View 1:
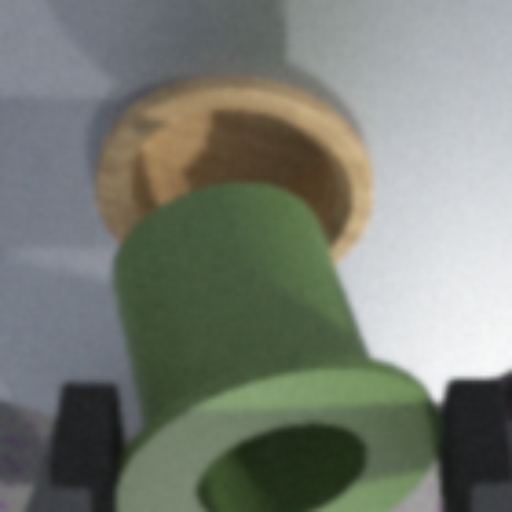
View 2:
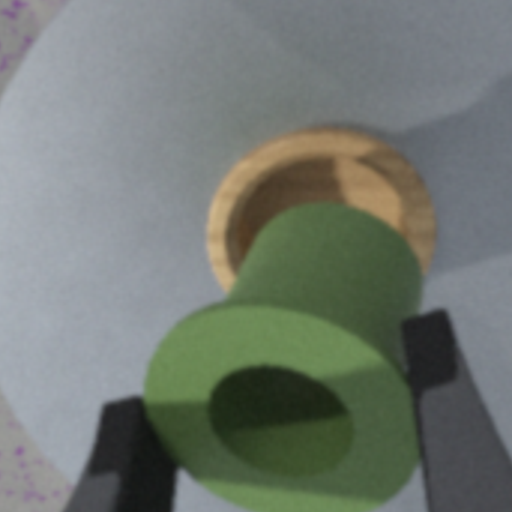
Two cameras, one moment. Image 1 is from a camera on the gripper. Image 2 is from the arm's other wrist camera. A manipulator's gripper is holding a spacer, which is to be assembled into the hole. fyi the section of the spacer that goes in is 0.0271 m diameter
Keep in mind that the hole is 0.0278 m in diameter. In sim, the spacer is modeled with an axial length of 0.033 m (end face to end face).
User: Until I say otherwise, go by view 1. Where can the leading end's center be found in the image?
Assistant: (218, 262)
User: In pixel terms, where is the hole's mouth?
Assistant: (232, 200)
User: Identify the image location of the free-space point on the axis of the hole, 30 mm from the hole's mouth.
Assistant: (216, 377)
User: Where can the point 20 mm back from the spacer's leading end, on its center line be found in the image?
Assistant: (255, 385)
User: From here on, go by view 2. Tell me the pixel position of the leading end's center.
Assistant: (335, 279)
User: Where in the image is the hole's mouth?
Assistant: (323, 240)
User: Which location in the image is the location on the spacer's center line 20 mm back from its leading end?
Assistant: (304, 361)
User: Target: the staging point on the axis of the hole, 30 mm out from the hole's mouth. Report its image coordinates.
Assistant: (335, 344)
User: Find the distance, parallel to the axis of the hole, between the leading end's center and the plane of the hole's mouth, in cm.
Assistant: 1.21 cm
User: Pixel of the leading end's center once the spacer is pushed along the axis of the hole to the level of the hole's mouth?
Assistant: (330, 242)
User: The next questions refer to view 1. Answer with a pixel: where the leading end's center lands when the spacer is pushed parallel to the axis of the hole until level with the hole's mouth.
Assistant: (224, 196)
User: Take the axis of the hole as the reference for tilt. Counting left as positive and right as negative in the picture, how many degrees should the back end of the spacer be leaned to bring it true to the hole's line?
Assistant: 16°
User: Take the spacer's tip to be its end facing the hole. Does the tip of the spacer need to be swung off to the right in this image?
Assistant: Yes.
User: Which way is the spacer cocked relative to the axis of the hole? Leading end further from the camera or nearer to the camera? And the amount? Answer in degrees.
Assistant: 0 degrees
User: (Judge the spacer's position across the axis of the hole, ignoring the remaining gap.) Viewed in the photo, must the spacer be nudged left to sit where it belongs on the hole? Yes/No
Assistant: No
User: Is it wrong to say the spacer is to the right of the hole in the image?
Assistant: Yes
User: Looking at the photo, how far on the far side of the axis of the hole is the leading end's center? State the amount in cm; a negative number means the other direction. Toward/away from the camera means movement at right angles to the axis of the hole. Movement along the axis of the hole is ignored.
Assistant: -0.05
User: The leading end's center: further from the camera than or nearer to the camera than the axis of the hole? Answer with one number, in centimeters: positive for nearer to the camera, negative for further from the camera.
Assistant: 0.05
